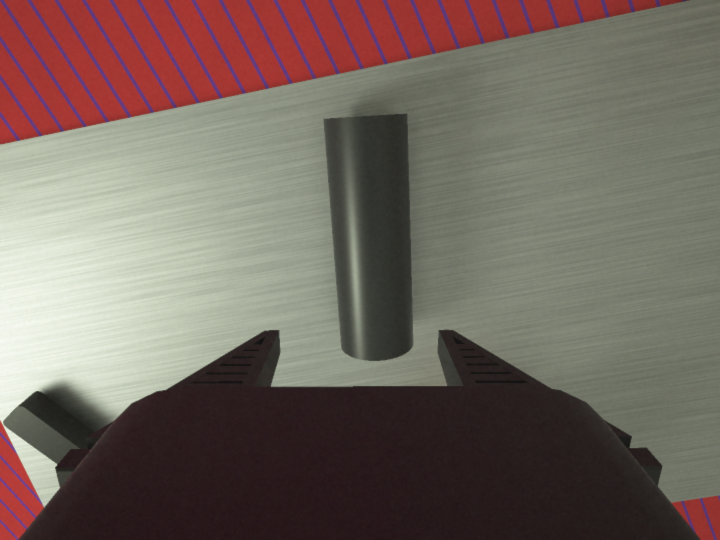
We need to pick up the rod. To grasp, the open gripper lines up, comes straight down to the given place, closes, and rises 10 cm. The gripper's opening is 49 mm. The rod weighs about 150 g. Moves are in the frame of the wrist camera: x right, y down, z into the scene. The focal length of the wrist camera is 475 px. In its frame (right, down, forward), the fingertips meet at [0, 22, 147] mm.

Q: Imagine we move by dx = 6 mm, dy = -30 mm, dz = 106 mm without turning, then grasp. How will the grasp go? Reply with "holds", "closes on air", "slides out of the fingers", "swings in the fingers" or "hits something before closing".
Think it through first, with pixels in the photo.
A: Open fingertips: [325, 256] and [417, 255]
Their height above the table: 24 mm
Way in: clear.
The fingers overlap it by 17 mm from their tips.
Width at the pads: 40 mm
Once gripped, the pads press on it about 10° from head-on.
Weight: about 150 g
Center of mass: [371, 238], 9 mm horizontally from the middle of where it's gripped
The pads can hold that.
Answer: holds

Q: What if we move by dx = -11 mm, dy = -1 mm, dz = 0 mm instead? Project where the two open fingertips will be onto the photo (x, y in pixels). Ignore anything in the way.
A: [245, 337] and [404, 337]

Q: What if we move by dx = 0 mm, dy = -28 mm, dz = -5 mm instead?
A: [277, 250] and [440, 249]

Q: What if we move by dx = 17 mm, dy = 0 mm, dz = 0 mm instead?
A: [334, 341] and [492, 341]
